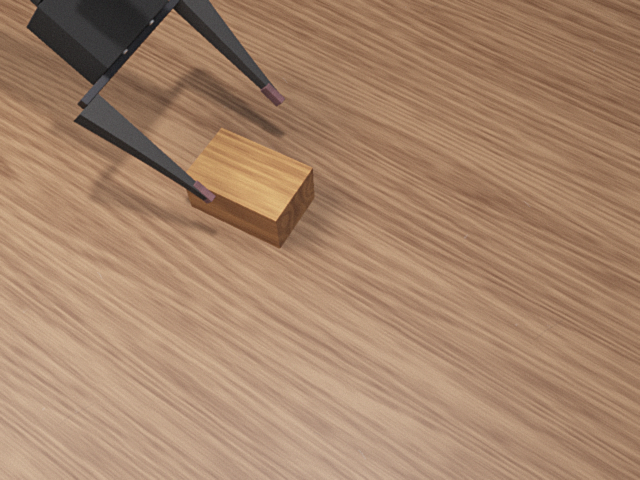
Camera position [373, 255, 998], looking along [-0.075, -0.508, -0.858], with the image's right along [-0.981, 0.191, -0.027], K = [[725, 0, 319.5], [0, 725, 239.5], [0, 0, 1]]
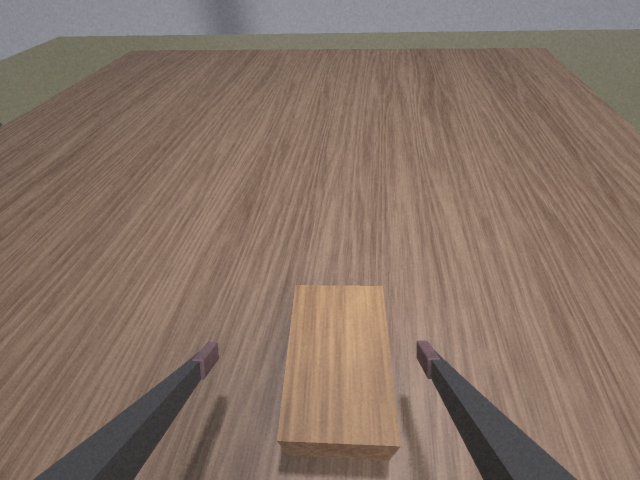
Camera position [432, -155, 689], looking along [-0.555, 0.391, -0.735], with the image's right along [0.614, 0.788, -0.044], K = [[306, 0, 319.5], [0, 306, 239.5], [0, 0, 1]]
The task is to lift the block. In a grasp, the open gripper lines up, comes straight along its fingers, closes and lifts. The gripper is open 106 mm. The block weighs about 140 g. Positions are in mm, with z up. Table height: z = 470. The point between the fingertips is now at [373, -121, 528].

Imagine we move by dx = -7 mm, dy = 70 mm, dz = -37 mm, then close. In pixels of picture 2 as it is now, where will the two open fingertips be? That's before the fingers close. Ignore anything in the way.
[316, 305] and [463, 304]

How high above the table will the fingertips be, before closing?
21 mm

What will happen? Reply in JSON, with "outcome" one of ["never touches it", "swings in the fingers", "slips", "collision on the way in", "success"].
{"outcome": "collision on the way in"}
